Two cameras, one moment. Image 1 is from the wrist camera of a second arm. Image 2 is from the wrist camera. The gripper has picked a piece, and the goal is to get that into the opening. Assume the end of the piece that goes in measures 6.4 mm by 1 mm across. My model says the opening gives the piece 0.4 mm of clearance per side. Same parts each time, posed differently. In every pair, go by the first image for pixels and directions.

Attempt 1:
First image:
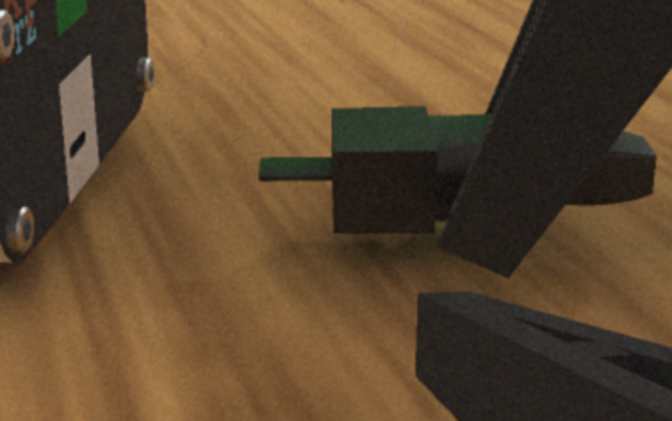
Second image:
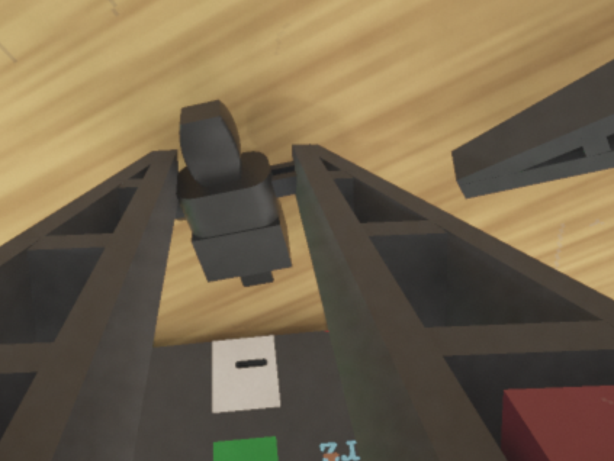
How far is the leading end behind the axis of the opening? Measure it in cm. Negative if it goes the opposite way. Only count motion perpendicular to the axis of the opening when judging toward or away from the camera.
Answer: -0.3
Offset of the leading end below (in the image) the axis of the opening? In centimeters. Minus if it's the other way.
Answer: 0.3
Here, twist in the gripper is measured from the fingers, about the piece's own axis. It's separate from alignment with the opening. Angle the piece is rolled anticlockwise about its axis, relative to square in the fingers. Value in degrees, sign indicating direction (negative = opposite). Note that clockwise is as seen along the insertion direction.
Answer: 0
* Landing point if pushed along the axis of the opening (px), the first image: (69, 163)

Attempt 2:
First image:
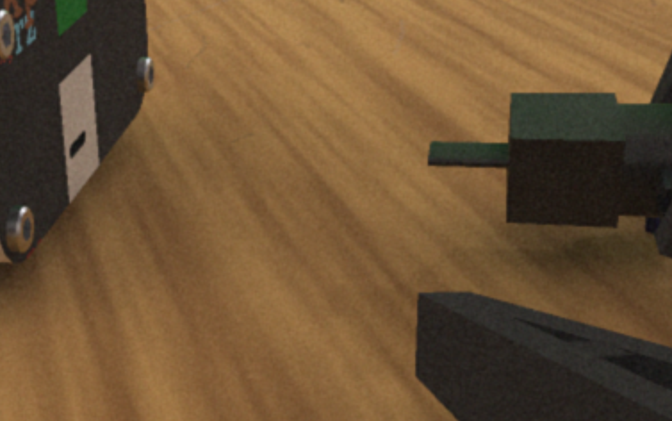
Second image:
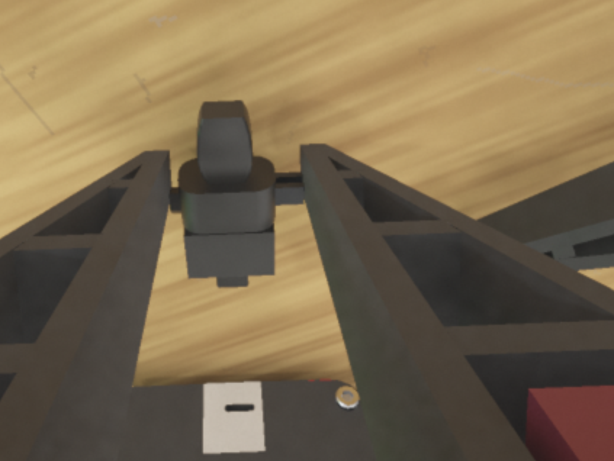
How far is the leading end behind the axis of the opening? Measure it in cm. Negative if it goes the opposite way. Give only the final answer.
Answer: 0.0
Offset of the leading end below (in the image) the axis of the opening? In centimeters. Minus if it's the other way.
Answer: 0.0
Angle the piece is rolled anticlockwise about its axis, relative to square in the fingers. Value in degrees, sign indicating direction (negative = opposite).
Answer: 0
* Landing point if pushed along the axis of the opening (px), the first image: (77, 144)

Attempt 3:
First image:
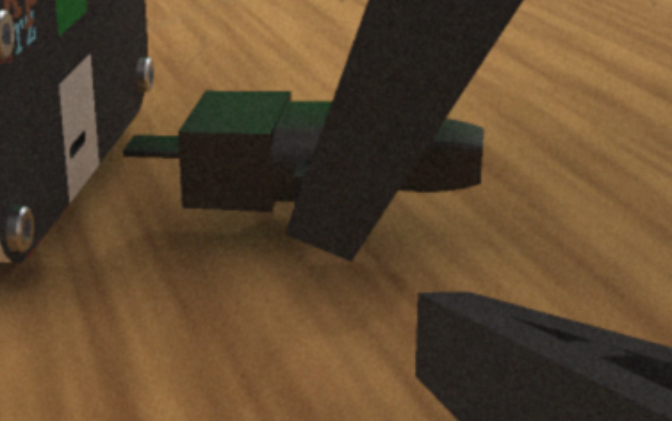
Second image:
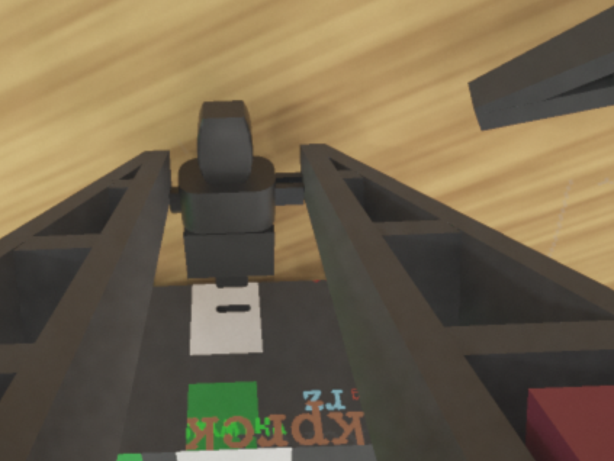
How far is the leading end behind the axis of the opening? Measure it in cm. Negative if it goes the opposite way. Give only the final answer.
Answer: 0.0
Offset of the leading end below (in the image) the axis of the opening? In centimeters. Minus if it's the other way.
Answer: 0.0
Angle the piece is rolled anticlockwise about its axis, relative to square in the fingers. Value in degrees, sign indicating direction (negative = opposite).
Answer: 0
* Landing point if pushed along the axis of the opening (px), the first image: (77, 144)

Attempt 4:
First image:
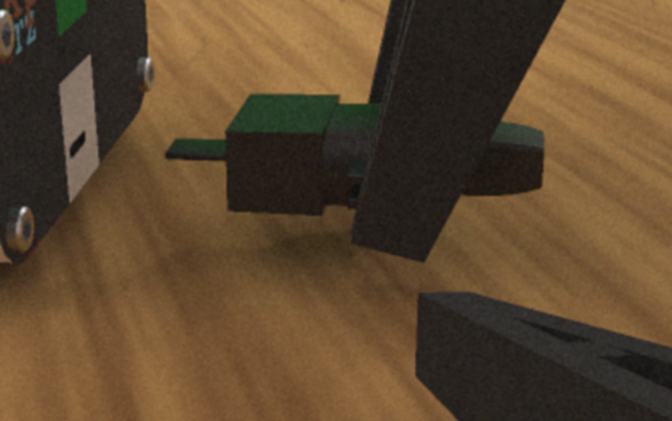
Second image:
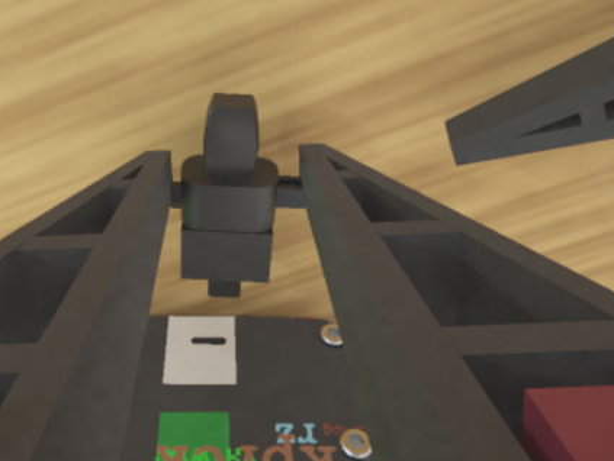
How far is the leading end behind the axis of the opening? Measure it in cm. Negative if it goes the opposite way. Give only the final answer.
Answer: -0.3
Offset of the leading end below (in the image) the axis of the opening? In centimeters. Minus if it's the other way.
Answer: 0.0
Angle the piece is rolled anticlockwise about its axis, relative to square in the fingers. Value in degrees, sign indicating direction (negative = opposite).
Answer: -2
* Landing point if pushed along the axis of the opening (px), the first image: (71, 146)

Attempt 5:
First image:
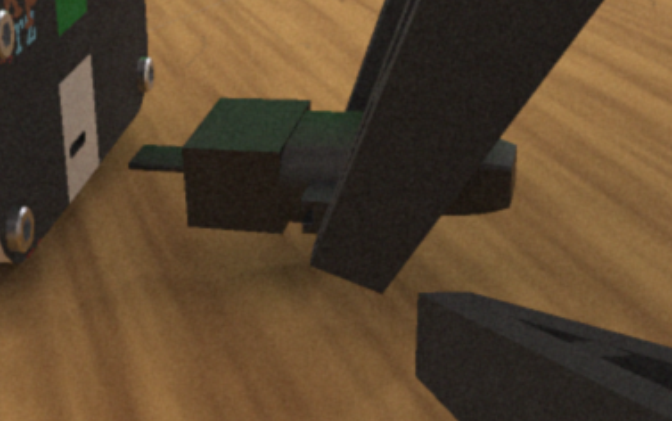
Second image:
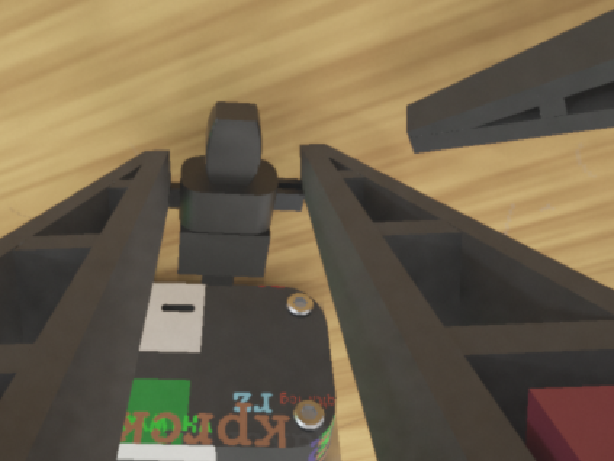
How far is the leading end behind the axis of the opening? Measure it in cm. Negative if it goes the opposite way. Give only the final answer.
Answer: -0.9
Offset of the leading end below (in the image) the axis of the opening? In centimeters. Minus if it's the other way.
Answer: 0.1
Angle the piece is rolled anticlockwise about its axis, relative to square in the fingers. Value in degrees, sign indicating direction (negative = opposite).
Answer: 0
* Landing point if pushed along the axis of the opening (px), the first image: (57, 154)
